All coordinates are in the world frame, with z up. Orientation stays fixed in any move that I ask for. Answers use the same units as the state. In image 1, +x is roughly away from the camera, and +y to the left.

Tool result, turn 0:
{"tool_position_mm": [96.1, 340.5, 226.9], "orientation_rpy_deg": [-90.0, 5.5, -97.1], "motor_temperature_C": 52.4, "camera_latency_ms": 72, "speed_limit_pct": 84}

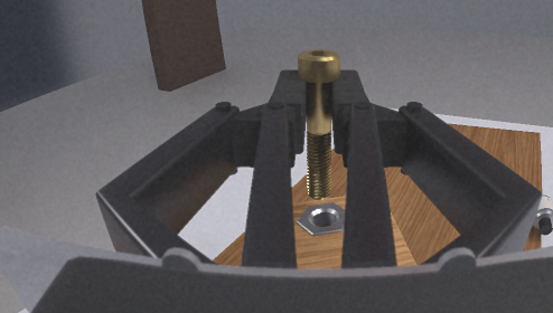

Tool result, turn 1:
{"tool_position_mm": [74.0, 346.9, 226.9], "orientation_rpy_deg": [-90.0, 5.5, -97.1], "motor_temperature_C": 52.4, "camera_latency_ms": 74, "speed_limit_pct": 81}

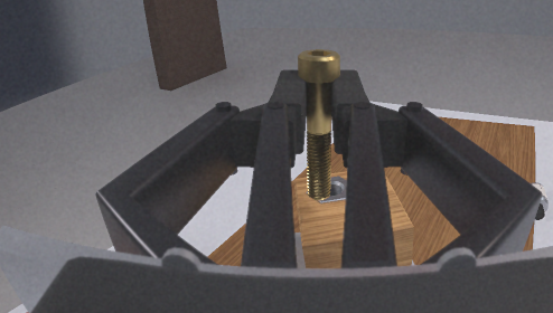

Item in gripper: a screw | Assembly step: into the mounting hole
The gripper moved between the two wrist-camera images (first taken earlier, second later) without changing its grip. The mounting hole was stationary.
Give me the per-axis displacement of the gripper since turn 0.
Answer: [-22.1, 6.4, 0.0]
